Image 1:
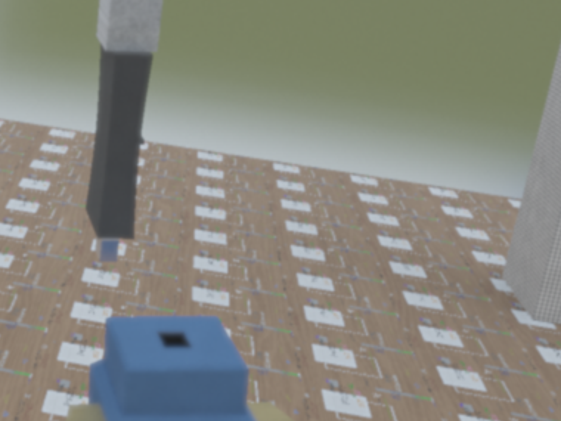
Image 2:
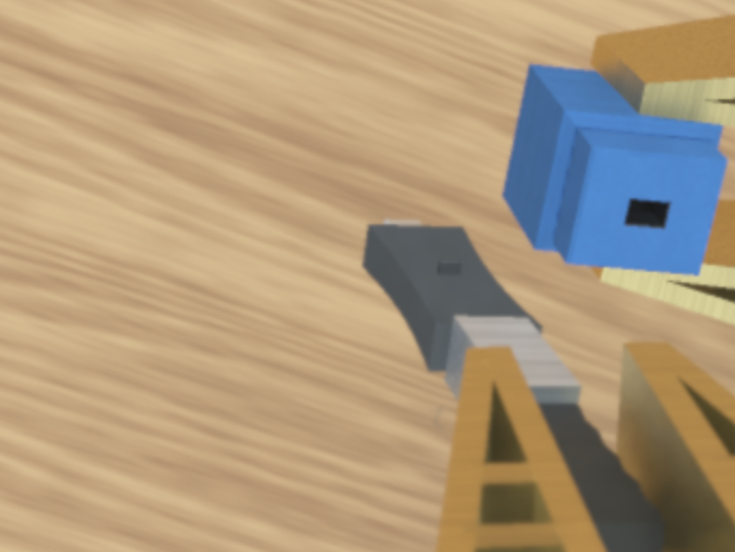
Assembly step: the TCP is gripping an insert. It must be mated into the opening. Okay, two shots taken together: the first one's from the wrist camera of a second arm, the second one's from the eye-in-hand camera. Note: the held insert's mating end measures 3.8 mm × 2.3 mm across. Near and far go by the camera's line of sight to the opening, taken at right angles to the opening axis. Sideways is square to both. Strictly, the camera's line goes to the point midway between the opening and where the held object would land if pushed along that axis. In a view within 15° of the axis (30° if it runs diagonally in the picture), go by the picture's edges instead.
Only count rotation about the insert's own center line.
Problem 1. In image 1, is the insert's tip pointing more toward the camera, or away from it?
away
